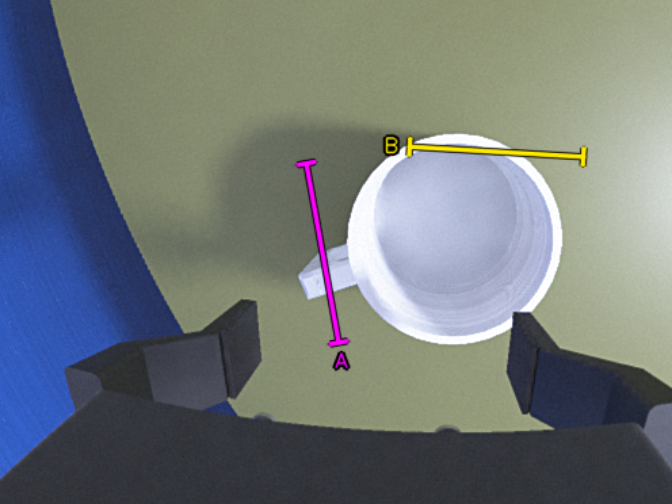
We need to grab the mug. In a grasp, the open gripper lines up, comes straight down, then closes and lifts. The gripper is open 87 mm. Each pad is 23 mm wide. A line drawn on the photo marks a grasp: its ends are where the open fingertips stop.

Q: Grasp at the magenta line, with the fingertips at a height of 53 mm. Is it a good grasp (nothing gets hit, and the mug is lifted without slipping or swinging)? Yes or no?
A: Yes
